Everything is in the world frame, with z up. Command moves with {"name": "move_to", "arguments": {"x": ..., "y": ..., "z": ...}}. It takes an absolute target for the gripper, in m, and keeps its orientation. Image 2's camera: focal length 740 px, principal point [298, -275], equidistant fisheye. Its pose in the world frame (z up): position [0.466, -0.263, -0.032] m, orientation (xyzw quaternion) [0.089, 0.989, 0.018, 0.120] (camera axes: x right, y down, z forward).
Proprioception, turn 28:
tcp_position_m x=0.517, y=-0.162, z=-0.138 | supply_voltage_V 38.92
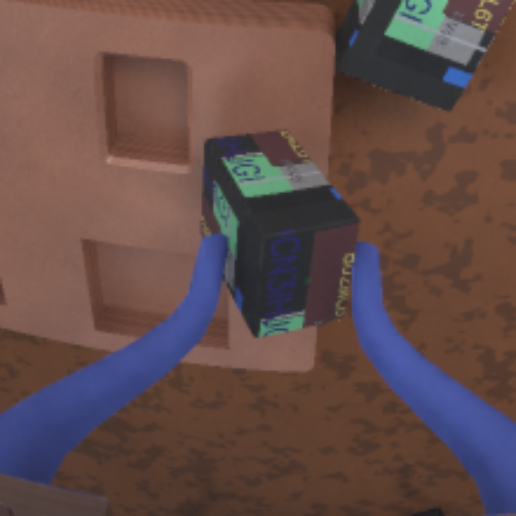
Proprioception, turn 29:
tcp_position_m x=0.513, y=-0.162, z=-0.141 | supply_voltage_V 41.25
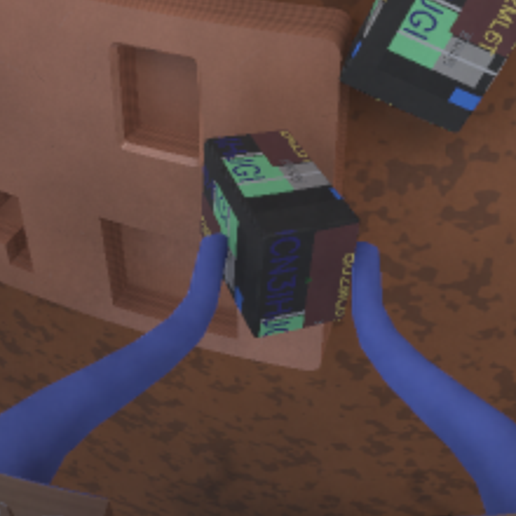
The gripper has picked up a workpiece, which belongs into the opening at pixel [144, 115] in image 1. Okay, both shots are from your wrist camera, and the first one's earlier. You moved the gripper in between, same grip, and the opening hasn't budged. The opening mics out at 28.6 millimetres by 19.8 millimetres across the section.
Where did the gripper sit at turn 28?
x=0.517, y=-0.162, z=-0.138
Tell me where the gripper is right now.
x=0.513, y=-0.162, z=-0.141
